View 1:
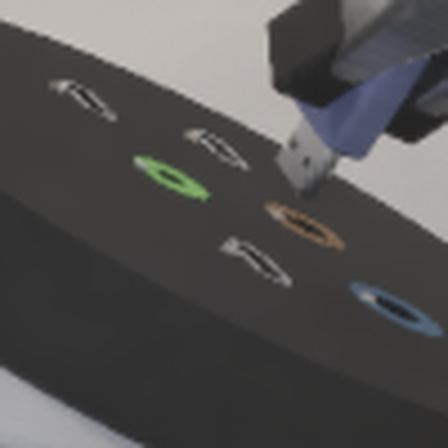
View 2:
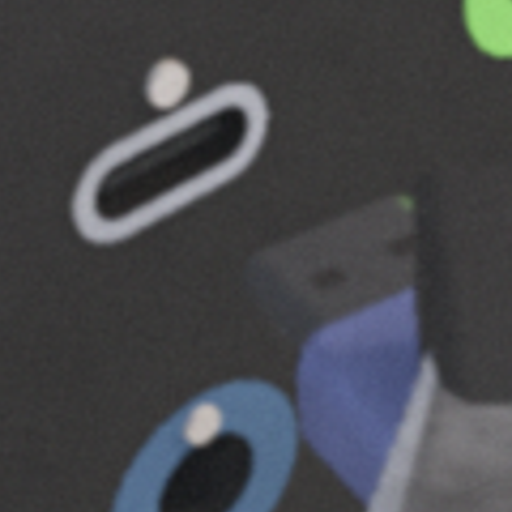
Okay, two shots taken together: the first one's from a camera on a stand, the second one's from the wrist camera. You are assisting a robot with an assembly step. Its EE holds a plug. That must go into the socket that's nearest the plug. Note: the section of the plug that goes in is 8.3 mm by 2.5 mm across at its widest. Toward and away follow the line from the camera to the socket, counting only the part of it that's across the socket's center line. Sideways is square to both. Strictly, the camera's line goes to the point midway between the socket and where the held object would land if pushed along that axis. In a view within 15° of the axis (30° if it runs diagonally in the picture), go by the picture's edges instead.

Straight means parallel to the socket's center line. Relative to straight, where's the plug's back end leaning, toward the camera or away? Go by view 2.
It's leaning toward the camera.
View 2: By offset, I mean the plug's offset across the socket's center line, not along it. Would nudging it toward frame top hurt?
Yes
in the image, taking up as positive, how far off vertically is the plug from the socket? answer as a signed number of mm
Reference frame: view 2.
+0.8 mm
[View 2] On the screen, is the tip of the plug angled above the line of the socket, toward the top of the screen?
Yes
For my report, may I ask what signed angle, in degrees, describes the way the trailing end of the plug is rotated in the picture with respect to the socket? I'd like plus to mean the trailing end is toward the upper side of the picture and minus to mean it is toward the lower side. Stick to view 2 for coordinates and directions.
-7°
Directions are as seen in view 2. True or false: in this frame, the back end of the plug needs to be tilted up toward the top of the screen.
True
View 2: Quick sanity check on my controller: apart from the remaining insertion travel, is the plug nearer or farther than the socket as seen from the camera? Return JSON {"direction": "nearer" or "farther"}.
{"direction": "nearer"}
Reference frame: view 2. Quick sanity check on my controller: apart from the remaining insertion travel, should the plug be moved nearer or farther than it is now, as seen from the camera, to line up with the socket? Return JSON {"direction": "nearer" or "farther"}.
{"direction": "farther"}
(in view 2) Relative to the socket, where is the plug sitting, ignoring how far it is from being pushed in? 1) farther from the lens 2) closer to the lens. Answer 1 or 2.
2
